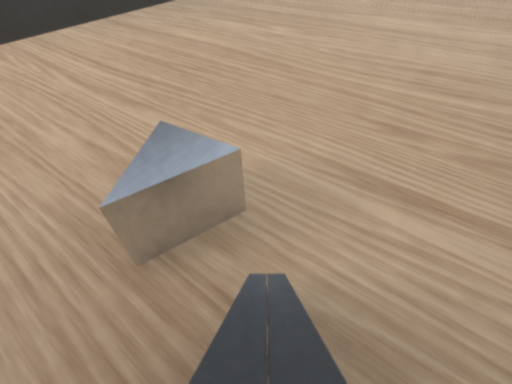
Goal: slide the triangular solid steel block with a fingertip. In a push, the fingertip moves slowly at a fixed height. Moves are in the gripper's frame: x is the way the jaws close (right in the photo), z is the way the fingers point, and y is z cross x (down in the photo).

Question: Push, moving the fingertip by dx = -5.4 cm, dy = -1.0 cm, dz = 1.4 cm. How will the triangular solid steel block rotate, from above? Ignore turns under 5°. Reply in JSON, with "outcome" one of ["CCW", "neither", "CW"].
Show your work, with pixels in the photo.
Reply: The push goes from (267, 281) to (129, 241).
In the photo, it goes mostly left.
The center of mass is at (181, 187). Projected to the push's height, it's at (186, 204).
The push's line passes below the center of mass.
Pushing left, below the center of mass, turns it clockwise.
Answer: {"outcome": "CW"}

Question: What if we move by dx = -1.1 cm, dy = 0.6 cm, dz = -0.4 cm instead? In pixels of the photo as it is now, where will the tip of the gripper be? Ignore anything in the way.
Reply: (233, 305)
